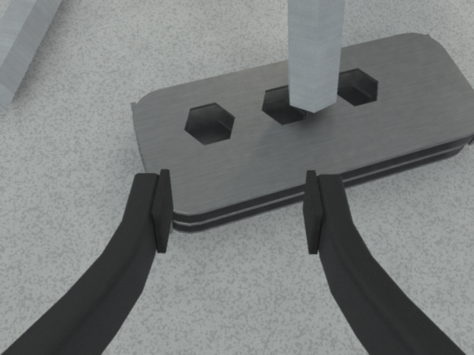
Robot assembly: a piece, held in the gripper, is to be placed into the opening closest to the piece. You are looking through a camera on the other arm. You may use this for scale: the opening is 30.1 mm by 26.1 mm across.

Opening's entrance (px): [285, 104]
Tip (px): [311, 94]
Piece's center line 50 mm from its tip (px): [314, 17]
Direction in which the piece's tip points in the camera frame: [0.09, 0.64, 0.77]
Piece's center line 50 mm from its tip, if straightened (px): [332, 30]
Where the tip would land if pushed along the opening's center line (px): [309, 103]
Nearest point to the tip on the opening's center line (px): [287, 96]
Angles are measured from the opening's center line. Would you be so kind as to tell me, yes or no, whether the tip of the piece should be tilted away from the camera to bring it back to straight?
Yes
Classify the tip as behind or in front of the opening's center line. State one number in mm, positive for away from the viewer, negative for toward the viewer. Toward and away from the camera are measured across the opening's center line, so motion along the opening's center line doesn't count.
5.5
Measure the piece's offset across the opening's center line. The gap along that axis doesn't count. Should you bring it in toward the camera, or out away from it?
In toward the camera
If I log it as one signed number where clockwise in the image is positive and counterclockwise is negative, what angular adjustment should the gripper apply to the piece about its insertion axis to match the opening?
10°
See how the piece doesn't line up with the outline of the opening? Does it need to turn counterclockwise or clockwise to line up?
clockwise
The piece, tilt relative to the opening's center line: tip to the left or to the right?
Right
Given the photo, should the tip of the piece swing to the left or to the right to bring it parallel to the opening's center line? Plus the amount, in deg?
Left, 12°
